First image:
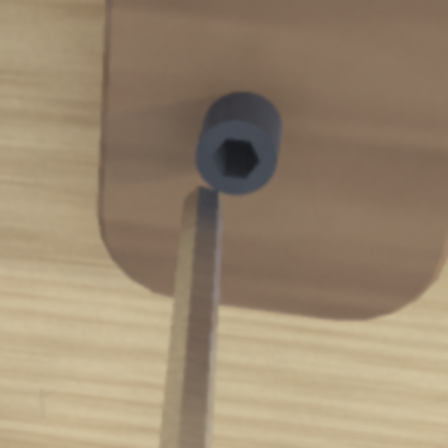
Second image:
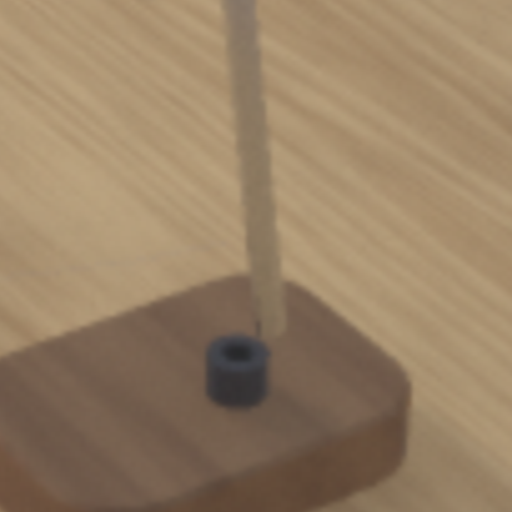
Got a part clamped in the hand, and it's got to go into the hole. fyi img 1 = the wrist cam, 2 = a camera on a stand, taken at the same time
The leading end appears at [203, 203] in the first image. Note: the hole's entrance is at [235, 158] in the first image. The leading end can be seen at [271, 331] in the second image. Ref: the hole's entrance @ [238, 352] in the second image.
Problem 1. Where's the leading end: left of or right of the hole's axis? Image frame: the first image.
Left
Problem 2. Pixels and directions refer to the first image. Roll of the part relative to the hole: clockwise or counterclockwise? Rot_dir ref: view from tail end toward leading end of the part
Clockwise
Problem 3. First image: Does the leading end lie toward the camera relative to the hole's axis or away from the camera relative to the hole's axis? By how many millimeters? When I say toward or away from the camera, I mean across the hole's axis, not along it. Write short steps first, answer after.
The first image: leading end at [203, 203], hole at [235, 158]
The second image: leading end at [271, 331], hole at [238, 352]
Let g be the gap along the axis, d the offset away from the first image's camera, and s the offset to the right in the first image
s ≈ -1.9 mm
In the first image it looks 4.2 mm out along the axis: 0.49 g + 0.87 d + 0.01 s = 4.2
In the second image it looks 2.6 mm out along the axis: 0.82 g + 0.3 d + 0.49 s = 2.6
Solving: g = 3.2 mm, d = 3.1 mm
Answer: Away, 3.1 mm
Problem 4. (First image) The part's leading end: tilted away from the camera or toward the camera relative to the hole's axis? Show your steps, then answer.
Leading end at [203, 203]
30 mm back along its center line: [189, 391]
If it were straight, that would be at [152, 419]
The difference has a component of 32.9 px toward the camera
At about 10.63 px/mm, that's 32.9 / 10.63 = 3.1 mm
Its tail end leans asin(3.1 / 30) = 6° that way, so its leading end points away from the camera
Answer: Away
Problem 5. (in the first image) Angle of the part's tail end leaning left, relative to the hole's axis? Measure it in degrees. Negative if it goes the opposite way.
-4
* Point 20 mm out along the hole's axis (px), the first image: [208, 287]
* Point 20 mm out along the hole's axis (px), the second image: [245, 206]
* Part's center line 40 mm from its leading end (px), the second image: [240, 26]
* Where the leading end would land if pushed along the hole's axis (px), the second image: [269, 354]
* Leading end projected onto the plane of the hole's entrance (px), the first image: [207, 184]
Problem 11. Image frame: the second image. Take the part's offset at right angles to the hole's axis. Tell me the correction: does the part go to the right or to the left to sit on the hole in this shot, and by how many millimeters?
To the left, 3.6 millimeters
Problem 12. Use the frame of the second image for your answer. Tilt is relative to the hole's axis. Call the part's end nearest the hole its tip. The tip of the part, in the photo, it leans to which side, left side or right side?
right
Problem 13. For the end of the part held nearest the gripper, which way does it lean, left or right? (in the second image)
left
